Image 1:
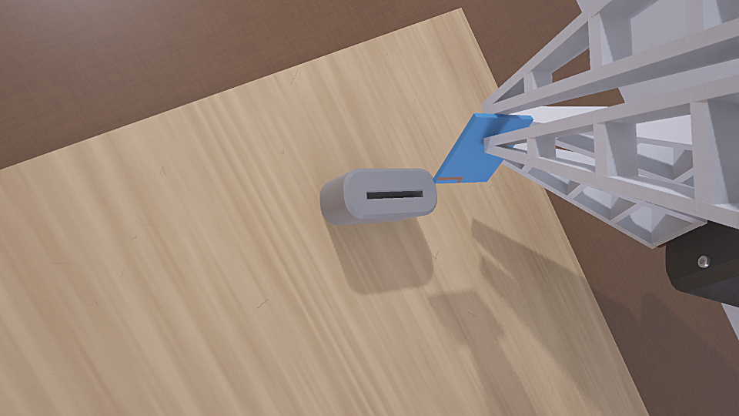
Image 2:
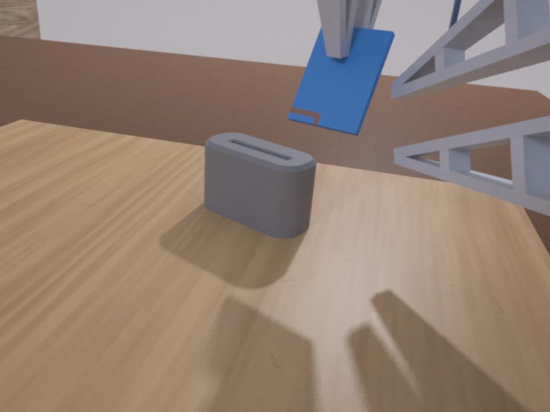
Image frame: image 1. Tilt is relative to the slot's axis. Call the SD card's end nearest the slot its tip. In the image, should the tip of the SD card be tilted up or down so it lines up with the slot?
up
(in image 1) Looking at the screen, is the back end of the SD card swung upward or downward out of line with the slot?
upward
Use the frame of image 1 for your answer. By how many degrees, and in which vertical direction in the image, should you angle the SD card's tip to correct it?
30° up
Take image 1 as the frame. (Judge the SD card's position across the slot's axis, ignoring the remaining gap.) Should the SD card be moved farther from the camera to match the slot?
No
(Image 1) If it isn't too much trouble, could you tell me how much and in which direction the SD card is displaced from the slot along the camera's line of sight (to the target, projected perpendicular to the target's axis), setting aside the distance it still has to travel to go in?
21 mm away from the camera
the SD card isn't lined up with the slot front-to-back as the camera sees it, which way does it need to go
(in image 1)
forward, toward the camera
